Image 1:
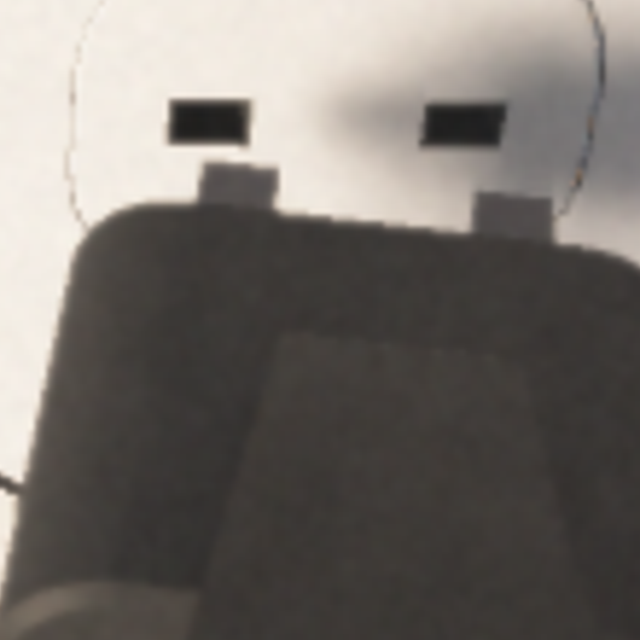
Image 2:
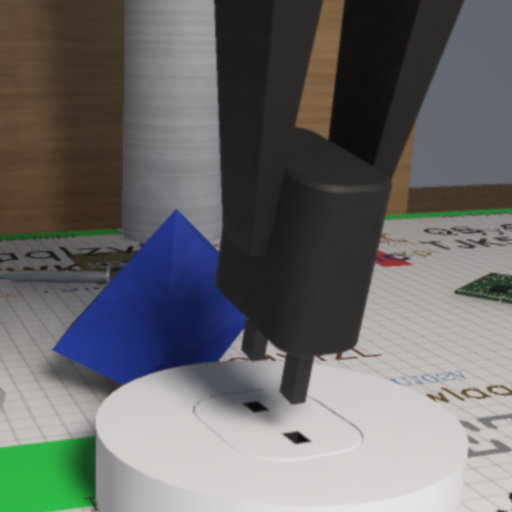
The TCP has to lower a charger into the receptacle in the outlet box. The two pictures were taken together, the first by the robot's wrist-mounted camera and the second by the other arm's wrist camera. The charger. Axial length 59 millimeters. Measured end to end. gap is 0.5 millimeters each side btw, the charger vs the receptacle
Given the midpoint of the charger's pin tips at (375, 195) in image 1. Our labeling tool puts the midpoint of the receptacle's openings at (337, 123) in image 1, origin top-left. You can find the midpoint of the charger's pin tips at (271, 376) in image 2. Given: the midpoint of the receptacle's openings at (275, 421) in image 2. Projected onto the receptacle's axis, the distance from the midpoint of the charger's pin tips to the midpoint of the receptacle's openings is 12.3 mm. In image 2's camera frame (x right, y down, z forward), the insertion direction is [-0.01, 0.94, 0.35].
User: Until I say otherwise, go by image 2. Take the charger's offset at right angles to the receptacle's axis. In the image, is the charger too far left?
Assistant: Yes
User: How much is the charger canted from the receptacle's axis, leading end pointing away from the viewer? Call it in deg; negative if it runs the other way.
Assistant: 10
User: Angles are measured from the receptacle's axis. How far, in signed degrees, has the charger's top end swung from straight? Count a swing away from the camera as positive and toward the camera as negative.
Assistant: -10°
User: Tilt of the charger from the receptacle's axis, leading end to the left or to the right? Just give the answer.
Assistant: left
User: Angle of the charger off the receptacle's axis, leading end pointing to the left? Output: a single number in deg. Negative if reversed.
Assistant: 5
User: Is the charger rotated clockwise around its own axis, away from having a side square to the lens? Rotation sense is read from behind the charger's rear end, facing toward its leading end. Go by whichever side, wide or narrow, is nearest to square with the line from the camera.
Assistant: no
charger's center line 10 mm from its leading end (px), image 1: (371, 269)
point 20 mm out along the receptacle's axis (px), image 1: (376, 267)
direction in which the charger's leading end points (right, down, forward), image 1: [0.03, -0.60, 0.80]
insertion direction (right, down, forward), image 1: [-0.16, -0.61, 0.78]
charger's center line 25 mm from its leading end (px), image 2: (286, 288)
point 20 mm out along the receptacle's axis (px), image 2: (280, 349)
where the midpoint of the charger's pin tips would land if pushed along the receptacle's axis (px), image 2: (268, 420)
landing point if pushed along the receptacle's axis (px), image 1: (351, 110)
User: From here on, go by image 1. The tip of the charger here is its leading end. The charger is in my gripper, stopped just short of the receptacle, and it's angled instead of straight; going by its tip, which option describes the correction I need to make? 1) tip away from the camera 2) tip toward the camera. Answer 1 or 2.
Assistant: 2
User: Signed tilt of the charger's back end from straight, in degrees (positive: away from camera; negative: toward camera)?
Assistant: -4°
